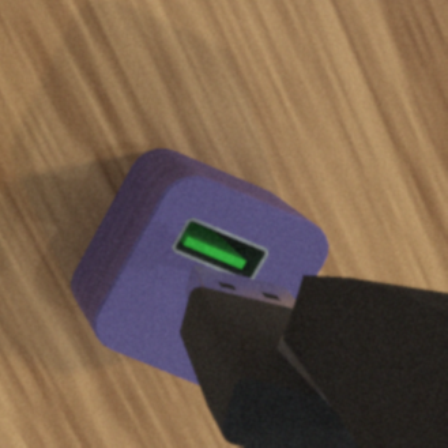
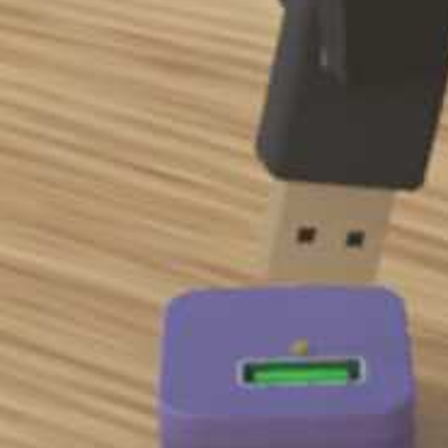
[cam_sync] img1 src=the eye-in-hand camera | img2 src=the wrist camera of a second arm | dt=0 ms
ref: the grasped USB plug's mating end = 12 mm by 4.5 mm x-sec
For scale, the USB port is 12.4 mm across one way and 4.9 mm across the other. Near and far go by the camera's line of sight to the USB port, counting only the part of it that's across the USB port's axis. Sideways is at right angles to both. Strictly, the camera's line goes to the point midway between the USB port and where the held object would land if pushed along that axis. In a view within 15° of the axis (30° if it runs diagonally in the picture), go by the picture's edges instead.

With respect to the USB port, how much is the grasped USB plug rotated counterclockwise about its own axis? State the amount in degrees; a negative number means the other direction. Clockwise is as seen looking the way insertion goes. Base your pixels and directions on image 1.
14

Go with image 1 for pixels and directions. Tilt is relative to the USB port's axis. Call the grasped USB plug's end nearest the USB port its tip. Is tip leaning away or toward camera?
away

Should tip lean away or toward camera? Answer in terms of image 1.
toward

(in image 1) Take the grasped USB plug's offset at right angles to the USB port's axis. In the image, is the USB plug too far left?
Yes

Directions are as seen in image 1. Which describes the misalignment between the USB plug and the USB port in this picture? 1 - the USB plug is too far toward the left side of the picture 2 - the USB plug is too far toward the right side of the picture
1

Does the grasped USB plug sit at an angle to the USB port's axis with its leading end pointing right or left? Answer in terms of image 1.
Right

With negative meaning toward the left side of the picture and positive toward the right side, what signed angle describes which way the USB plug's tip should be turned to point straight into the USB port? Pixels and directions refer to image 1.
-6°
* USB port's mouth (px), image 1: [220, 250]
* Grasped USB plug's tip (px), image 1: [234, 290]
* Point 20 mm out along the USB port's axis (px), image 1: [289, 319]
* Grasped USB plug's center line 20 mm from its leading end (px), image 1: [274, 358]
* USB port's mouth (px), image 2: [301, 371]
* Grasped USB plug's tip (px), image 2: [313, 277]
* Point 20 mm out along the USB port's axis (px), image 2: [296, 197]
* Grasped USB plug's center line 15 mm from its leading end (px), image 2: [343, 145]
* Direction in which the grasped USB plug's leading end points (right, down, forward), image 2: [-0.21, 0.90, 0.38]
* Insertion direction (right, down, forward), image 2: [0.02, 0.91, 0.40]
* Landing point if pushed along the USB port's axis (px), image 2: [315, 362]
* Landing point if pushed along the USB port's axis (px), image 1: [204, 258]

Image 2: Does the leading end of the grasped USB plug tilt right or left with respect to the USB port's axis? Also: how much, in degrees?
13° left
